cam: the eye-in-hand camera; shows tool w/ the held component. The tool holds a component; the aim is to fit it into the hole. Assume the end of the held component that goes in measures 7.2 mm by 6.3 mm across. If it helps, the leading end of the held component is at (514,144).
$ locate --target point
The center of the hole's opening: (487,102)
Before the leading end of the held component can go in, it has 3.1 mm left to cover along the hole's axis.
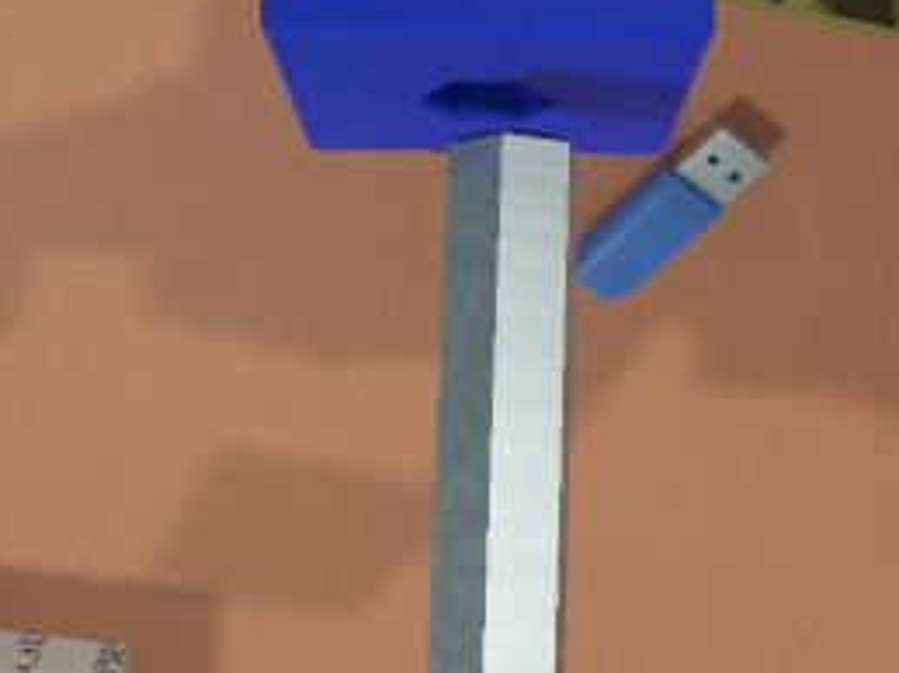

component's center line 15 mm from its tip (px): (504,430)
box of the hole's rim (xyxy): [420, 82, 554, 120]
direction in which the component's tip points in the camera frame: [0.04, -0.99, 0.15]
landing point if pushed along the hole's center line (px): (515,87)

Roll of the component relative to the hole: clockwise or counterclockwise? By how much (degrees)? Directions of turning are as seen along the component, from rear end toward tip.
20 degrees clockwise

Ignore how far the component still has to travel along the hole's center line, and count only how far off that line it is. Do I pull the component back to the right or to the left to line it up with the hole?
left

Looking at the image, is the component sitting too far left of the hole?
No

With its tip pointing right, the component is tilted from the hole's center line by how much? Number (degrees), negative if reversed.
+1

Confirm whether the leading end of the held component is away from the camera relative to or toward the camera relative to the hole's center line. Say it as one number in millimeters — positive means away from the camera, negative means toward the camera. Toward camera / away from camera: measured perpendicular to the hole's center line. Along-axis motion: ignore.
-3

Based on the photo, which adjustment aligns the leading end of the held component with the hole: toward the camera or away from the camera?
away
